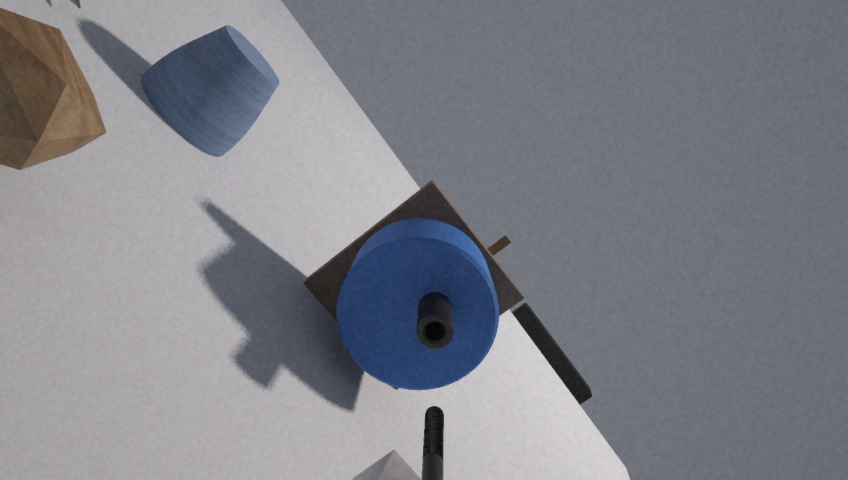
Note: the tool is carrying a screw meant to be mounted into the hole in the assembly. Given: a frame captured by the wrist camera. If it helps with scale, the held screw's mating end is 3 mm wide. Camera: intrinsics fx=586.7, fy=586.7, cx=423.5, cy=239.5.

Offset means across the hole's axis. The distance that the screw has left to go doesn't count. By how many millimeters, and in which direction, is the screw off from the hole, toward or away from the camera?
1 mm toward the camera
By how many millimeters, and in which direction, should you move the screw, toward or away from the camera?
1 mm away from the camera
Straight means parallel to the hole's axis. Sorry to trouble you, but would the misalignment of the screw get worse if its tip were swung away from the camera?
No
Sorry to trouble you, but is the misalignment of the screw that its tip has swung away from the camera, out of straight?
No
